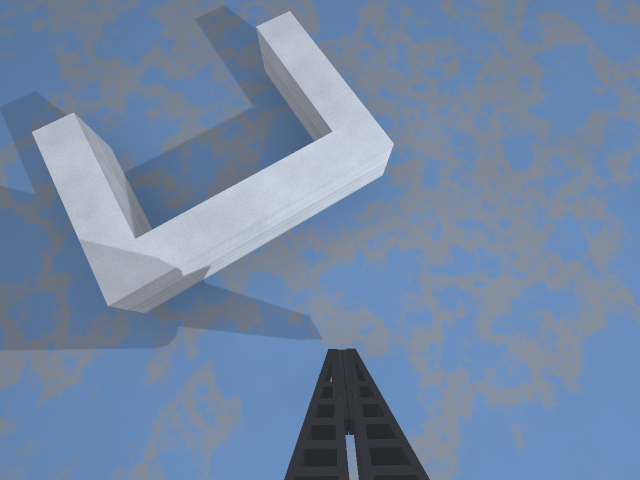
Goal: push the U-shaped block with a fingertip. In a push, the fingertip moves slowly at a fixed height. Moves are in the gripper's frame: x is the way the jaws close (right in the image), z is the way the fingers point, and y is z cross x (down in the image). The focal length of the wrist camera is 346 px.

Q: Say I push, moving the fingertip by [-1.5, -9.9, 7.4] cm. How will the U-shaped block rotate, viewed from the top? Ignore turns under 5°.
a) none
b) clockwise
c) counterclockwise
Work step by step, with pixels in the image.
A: The push goes from [341, 356] to [309, 132].
In the image, it goes mostly up.
The center of mass is at [232, 174].
The push's line passes right of the center of mass.
Pushing up, right of the center of mass, turns it counterclockwise.
Answer: c
